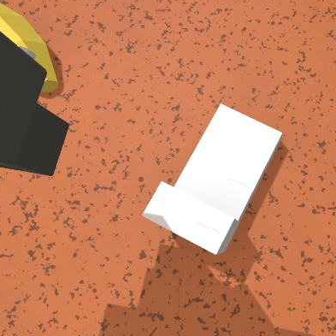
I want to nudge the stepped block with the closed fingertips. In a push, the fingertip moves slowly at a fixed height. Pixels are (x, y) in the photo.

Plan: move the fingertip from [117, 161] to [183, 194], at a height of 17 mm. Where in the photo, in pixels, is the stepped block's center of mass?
[215, 186]

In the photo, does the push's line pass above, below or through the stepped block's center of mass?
Below it

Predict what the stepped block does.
It slides, and turns counterclockwise by about 20° (seen from above).
